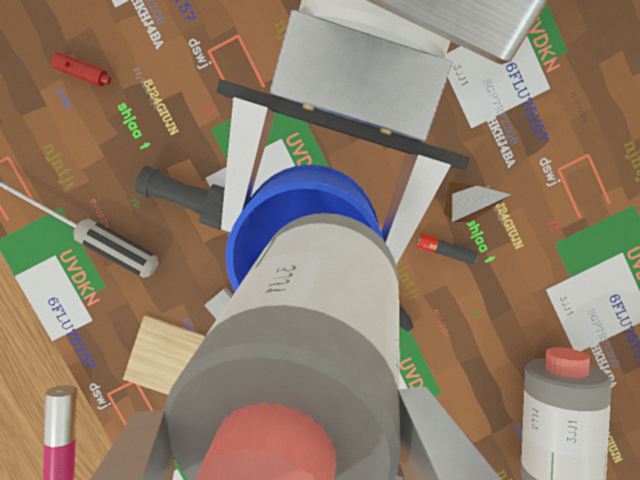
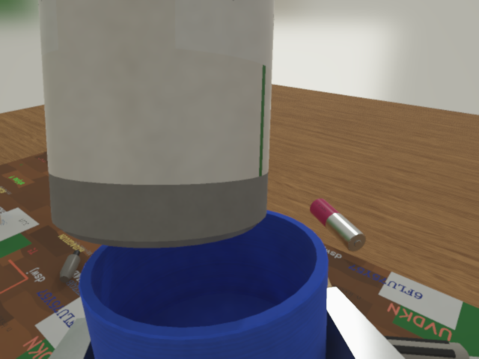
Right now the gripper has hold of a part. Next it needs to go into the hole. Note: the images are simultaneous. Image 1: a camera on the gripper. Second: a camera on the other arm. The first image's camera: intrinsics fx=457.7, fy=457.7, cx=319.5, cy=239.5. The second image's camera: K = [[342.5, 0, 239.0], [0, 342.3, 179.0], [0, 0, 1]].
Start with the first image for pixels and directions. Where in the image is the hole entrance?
x=305, y=261
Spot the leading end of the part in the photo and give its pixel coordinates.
x=328, y=276
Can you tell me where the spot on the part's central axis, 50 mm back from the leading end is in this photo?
x=305, y=353
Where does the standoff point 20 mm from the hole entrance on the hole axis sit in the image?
x=303, y=278
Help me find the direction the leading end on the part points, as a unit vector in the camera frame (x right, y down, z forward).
[0.15, -0.37, 0.92]
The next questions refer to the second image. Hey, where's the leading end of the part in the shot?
x=165, y=215
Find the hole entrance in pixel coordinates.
x=206, y=250
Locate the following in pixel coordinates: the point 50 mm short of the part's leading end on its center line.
x=164, y=17
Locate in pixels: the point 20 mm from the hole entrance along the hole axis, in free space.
x=200, y=183
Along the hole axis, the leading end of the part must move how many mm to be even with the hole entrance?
12 mm
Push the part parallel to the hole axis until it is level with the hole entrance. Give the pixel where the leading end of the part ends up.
x=171, y=255
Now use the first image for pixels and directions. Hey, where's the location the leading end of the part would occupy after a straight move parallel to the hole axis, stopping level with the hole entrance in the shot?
x=328, y=267
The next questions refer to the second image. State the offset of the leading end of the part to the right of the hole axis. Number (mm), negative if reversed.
-10
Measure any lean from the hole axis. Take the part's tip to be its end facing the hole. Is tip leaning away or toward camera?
toward
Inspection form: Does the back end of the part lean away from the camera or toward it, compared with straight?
The back end leans 8° away from the camera.
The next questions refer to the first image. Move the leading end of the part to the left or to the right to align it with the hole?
left
